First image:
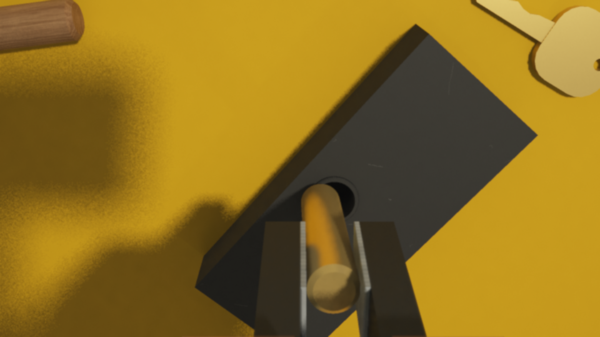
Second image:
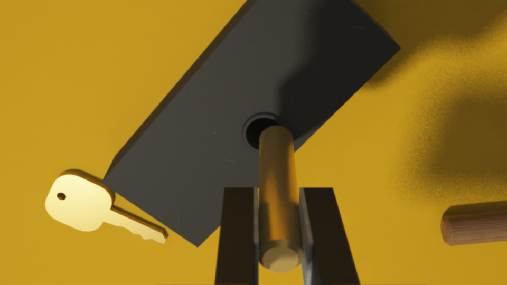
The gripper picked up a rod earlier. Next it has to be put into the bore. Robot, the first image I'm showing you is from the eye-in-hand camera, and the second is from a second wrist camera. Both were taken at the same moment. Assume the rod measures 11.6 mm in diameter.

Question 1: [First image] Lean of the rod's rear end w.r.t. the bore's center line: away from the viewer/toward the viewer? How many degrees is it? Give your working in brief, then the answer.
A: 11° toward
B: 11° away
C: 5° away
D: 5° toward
If it were straight, the rod would be seen about 24° from end-on
It's seen about 19° from end-on
Its rear end leans 24 - 19 = 5° toward the viewer, so its tip points away from the viewer
Final answer: D
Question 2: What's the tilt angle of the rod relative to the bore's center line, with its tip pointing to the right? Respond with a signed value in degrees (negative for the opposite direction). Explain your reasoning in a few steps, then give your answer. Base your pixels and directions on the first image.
Tip at (320, 201)
50 mm back along its center line: (331, 271)
If it were straight, that would be at (328, 288)
The difference has a component of 4.8 px to the right
At about 4.4 px/mm, that's 4.8 / 4.4 = 1.1 mm
Its rear end leans asin(1.1 / 50) = 1° that way, so its tip points to the left
Final answer: -1
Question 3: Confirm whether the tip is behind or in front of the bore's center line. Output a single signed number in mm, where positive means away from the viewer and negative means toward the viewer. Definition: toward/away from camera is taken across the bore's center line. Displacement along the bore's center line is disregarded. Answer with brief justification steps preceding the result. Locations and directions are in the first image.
The first image: tip at (320, 201), bore at (333, 201)
The second image: tip at (276, 138), bore at (263, 134)
Let g be the gap along the axis, d the offset away from the first image's camera, and s the offset to the right in the first image
s ≈ -4.1 mm
In the first image it looks -0.7 mm out along the axis: 0.4 g + 0.91 d + 0.02 s = -0.7
In the second image it looks 1.4 mm out along the axis: 0.43 g - 0.9 d + 0.08 s = 1.4
Solving: g = 1.4 mm, d = -1.3 mm
Final answer: -1.3
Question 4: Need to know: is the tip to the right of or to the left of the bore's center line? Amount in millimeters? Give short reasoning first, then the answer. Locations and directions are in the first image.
Tip at (320, 201), bore at (333, 201)
Gap along the axis ≈ 1.4 mm
Pushed straight in, it lands at (320, 199)
Its miss has a component of 13.6 px to the left
Scale that way ≈ 3.27 px/mm
Offset = 13.6 / 3.27 = 4.2 mm
Final answer: 4.2 mm left
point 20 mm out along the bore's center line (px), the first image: (338, 230)
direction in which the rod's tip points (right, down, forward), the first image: [-0.02, -0.27, 0.96]
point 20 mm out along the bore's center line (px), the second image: (264, 161)
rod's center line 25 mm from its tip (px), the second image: (277, 179)
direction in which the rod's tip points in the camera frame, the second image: [0.02, -0.52, 0.85]
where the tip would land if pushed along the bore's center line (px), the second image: (276, 136)
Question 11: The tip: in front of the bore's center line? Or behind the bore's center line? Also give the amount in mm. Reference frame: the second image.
1.0 mm behind
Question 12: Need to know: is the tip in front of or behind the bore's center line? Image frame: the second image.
behind
